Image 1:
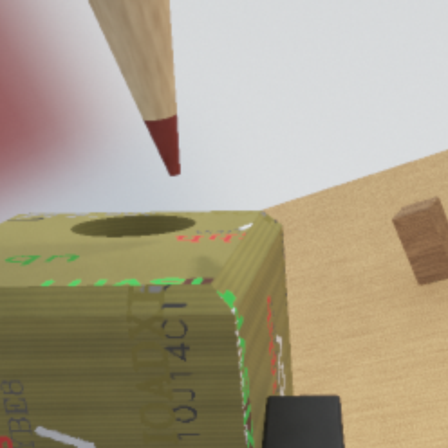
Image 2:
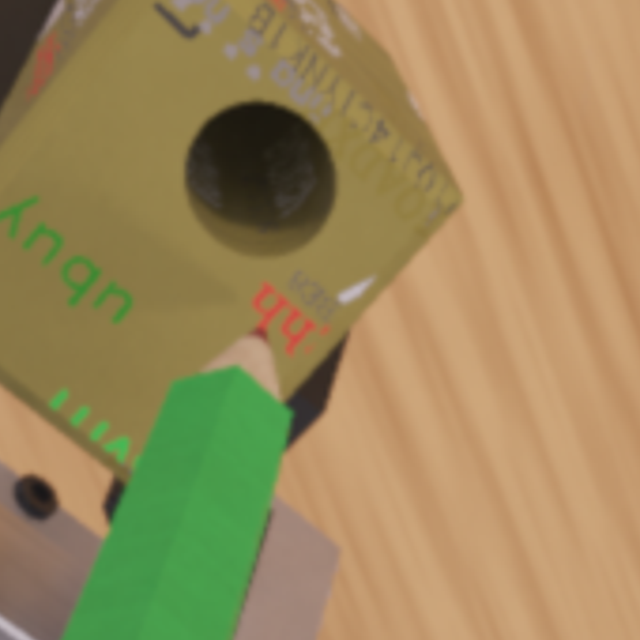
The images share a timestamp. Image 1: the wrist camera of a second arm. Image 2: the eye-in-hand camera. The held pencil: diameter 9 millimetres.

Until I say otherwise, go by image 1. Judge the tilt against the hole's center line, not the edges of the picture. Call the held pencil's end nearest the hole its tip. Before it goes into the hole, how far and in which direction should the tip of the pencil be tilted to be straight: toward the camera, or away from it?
7° toward the camera
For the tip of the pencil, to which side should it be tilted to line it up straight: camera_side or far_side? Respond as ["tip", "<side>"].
["tip", "camera_side"]
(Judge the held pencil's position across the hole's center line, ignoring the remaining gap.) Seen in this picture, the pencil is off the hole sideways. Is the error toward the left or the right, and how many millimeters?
Toward the right, 3.9 mm
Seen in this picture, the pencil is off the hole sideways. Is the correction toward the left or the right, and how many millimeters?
Toward the left, 3.9 mm
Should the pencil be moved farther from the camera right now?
Yes
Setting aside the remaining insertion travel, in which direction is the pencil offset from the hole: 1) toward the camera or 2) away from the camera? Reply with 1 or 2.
1
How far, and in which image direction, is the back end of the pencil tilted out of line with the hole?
9° to the left
